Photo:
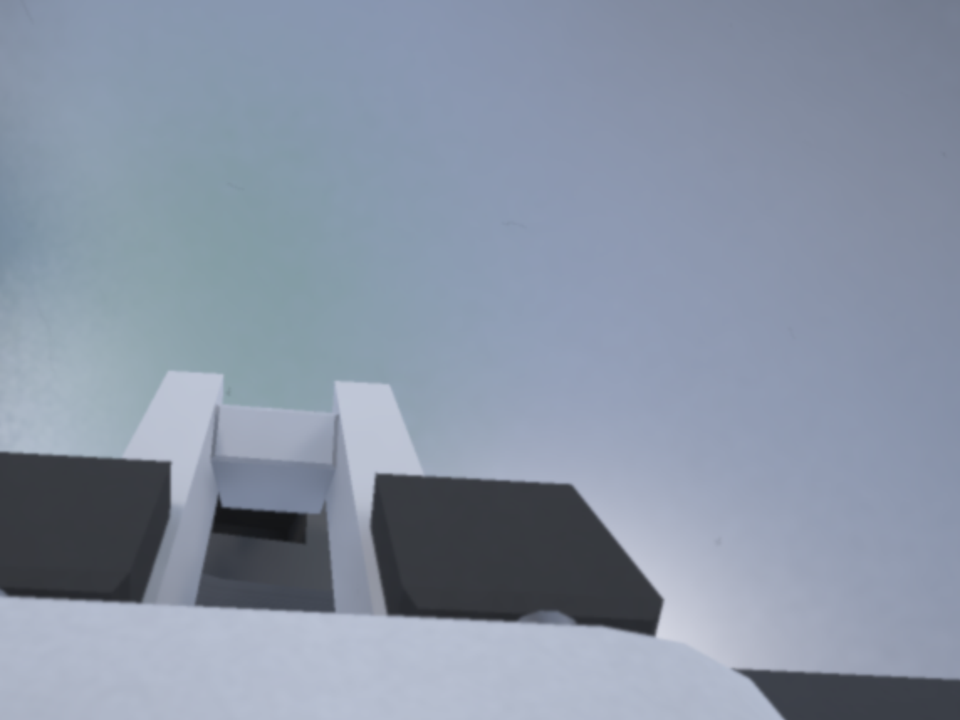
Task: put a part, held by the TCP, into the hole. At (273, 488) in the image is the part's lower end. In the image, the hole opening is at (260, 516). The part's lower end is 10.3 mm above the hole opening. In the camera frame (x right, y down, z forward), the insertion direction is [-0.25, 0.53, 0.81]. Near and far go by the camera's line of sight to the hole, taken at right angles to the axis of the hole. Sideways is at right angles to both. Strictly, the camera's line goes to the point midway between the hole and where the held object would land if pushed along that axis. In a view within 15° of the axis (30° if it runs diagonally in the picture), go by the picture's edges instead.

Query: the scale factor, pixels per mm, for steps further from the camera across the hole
5.1
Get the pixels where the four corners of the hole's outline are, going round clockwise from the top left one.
(216, 488), (307, 500), (306, 544), (211, 532)
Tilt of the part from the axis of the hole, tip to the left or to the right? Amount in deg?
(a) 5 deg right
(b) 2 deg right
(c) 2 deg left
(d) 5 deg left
a
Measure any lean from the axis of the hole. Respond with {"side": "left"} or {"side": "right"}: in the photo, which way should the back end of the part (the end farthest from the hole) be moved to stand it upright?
{"side": "right"}
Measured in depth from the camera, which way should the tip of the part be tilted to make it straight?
Toward the camera
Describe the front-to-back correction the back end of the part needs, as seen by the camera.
Leaning away from the camera
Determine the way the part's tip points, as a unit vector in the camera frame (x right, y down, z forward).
[-0.05, 0.35, 0.94]
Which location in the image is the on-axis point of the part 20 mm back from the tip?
(274, 459)
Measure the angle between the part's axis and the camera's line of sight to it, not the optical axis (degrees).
12
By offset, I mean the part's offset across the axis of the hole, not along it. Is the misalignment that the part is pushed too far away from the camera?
Yes
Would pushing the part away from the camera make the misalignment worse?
Yes
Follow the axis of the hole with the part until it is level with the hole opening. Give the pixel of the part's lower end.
(261, 511)
